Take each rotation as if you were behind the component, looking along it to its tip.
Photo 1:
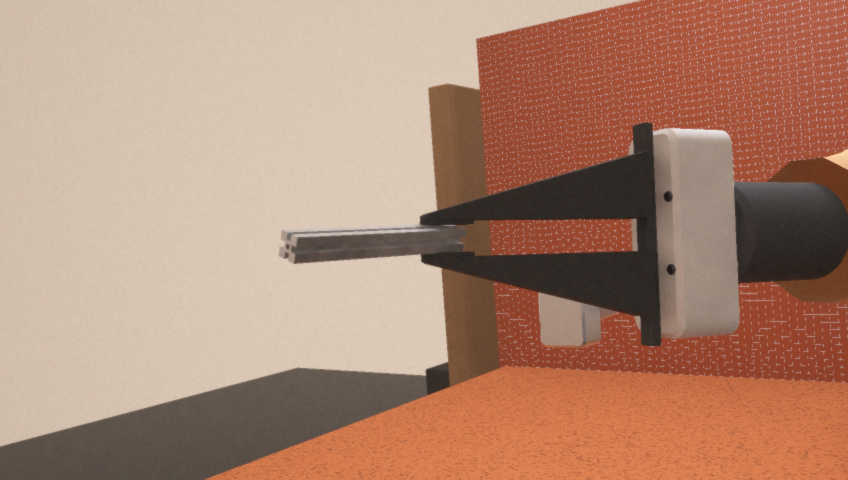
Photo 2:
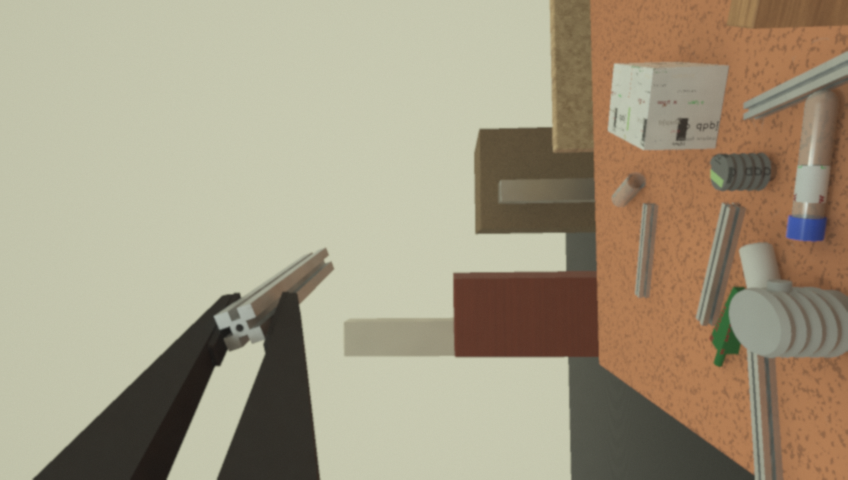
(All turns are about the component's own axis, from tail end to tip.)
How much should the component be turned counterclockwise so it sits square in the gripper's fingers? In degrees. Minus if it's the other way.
-18.7
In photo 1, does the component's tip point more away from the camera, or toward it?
toward
